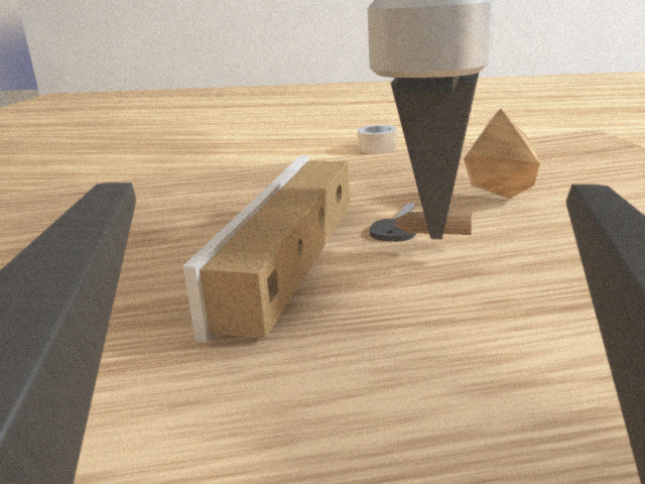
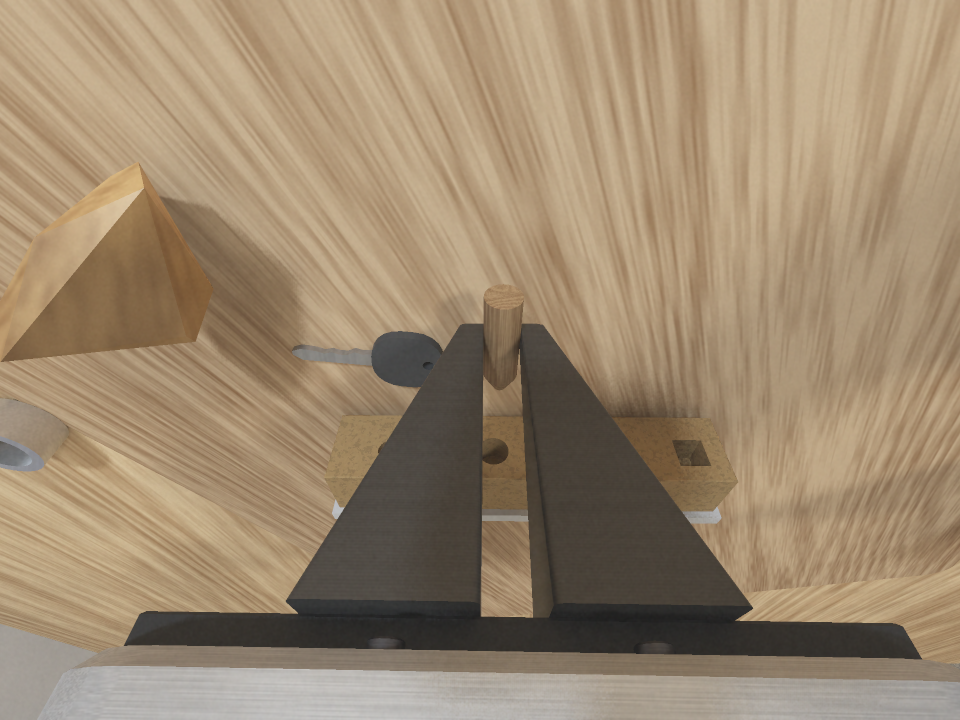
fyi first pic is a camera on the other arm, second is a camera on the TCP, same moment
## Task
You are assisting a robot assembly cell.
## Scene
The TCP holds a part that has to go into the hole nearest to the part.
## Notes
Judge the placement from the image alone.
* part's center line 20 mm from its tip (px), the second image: (501, 338)
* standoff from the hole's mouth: 37 mm
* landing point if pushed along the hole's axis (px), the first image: (320, 219)
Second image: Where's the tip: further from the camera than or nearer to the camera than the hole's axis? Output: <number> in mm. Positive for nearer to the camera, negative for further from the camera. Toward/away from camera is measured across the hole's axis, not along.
0
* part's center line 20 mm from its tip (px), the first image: (439, 223)
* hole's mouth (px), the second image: (493, 450)
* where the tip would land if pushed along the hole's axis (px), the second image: (496, 450)
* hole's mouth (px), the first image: (321, 218)
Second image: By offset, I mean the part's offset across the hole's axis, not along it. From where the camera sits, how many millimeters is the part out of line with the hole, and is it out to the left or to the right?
1 mm, to the right
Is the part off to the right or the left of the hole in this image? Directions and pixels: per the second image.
The right
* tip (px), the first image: (396, 222)
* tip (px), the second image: (499, 385)
